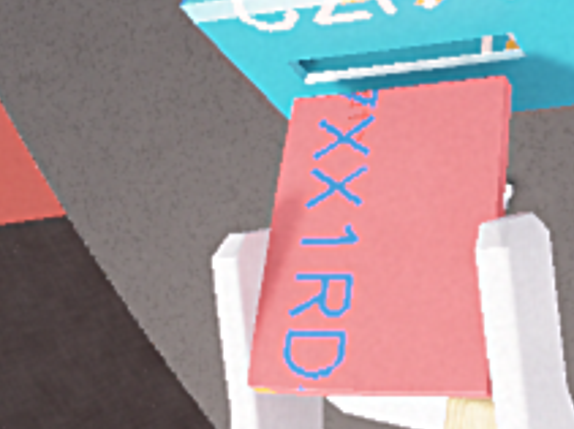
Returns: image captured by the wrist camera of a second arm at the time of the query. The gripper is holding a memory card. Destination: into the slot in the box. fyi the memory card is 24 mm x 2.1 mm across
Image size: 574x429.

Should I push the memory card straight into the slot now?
Yes. It's lined up and straight, so push it straight in.
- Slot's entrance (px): (402,60)
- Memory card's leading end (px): (398,92)
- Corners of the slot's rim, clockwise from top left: (293,64), (510,37), (520,54), (307,79)
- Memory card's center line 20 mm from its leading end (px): (376,273)
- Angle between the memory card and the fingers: 28 degrees
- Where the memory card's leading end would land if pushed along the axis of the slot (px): (402,60)
